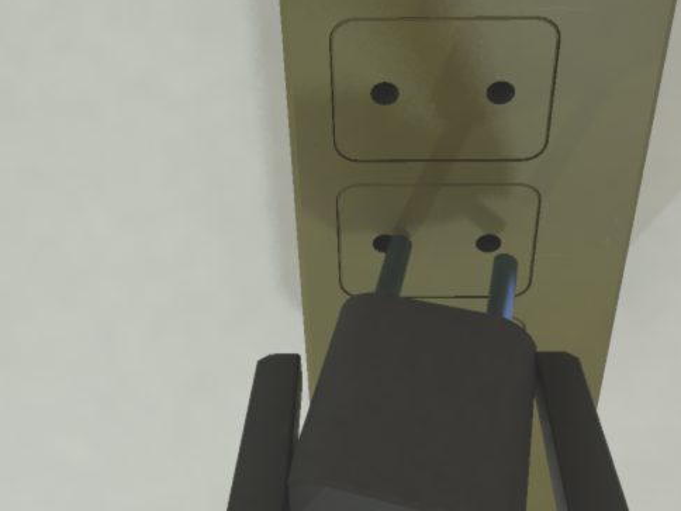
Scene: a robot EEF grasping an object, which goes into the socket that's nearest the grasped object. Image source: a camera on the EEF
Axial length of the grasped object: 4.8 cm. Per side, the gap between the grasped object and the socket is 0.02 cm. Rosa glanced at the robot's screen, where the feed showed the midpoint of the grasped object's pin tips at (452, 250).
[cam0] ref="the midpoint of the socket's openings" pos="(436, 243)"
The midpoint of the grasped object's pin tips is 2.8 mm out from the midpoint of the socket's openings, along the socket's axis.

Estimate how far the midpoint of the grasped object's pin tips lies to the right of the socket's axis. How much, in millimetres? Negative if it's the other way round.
+2.8
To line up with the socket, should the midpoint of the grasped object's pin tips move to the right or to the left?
Left
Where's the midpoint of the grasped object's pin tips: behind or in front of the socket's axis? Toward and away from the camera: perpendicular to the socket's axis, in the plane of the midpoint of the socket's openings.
In front
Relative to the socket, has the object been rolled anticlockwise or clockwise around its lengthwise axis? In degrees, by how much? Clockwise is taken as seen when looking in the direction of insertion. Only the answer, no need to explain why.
Anticlockwise, 1°
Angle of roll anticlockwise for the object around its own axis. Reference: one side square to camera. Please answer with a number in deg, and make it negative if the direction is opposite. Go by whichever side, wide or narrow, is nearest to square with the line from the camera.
+6
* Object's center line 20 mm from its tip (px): (433, 346)
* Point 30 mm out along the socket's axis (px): (451, 396)
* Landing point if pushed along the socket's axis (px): (451, 238)
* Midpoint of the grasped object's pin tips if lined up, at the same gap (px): (437, 255)
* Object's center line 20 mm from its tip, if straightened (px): (464, 348)
